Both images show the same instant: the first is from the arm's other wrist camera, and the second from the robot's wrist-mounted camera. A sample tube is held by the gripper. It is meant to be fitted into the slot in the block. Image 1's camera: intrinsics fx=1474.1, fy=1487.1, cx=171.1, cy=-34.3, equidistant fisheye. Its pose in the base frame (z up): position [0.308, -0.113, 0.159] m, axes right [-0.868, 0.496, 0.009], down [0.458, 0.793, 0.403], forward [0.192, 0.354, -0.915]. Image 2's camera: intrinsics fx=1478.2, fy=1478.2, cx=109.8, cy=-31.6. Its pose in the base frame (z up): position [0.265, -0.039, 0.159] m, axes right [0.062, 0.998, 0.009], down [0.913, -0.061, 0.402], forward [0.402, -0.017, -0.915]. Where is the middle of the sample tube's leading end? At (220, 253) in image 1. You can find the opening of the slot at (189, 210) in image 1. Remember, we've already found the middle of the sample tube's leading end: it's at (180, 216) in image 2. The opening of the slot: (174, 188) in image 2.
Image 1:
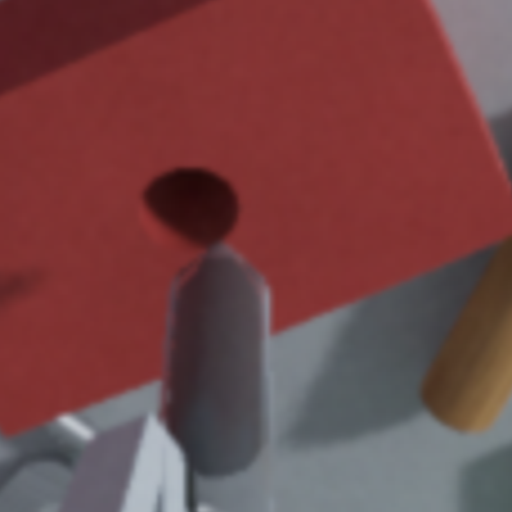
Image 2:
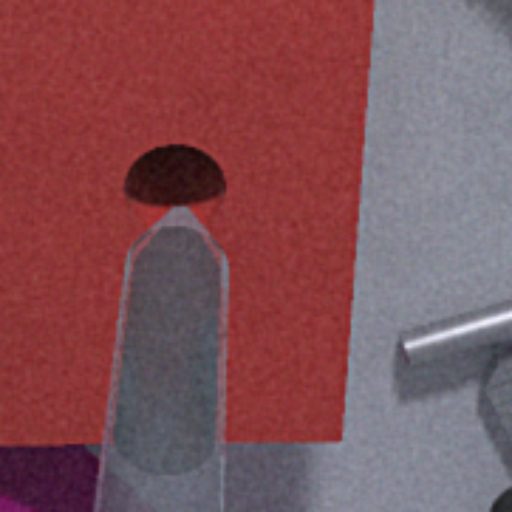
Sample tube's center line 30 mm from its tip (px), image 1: (213, 435)
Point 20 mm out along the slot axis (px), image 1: (193, 325)
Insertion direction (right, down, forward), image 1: [-0.01, -0.40, 0.92]
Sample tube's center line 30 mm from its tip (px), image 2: (164, 431)
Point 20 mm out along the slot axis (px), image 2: (185, 305)
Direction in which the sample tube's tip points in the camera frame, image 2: [0.09, -0.42, 0.91]
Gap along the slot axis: 10.1 mm
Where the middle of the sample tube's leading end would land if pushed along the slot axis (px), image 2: (175, 161)
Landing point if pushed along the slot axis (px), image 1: (216, 198)

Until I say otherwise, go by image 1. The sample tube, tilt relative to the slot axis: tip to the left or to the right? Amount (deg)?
Right, 3°

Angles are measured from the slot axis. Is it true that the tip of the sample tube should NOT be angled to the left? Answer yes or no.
no

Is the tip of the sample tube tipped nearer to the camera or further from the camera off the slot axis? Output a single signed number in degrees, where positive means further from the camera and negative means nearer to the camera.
5

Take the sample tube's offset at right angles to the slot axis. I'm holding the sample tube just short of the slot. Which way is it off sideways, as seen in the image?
Right.

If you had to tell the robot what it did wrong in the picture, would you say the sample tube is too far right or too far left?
I'd say it's too far right.

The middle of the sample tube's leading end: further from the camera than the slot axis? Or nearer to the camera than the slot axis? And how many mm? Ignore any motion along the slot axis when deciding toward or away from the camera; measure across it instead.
Nearer, 1.3 mm

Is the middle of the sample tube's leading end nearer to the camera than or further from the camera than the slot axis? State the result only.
Nearer
